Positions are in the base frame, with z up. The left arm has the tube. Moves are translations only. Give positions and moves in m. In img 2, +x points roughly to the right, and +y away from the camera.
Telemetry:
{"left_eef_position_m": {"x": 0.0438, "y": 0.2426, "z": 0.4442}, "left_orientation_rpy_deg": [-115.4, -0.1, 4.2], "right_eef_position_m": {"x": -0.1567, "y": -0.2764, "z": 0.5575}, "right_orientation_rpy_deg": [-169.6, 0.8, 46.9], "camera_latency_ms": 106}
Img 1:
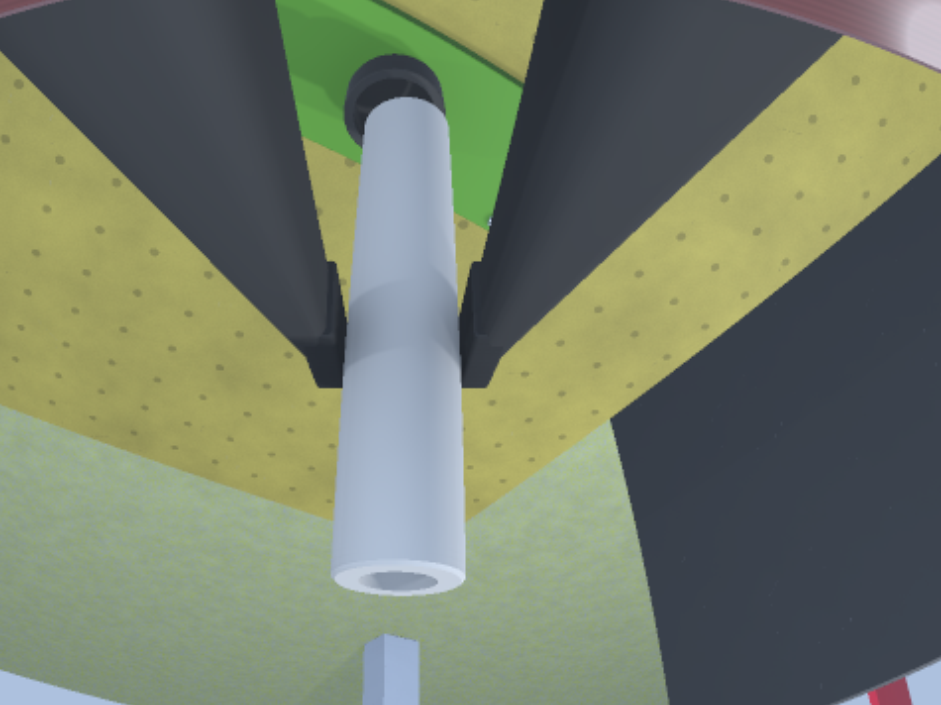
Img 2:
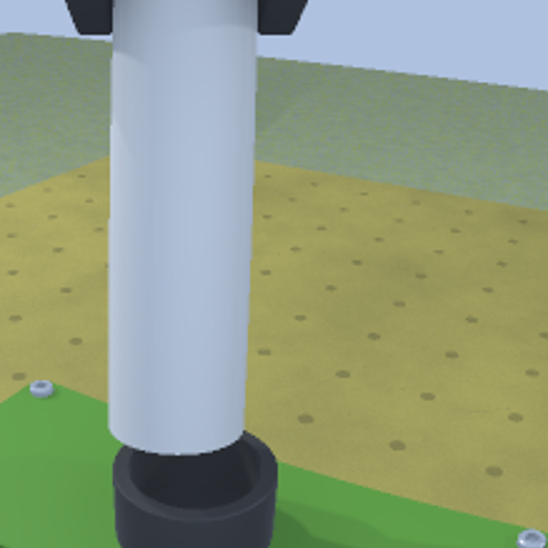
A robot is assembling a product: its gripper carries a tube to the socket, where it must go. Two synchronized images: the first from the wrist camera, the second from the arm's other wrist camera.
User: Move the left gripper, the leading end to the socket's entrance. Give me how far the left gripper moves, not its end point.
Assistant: {"x": 0.0040, "y": -0.0016, "z": -0.0089}
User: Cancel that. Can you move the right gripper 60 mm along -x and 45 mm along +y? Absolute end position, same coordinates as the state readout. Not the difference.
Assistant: {"x": -0.2167, "y": -0.2314, "z": 0.5575}
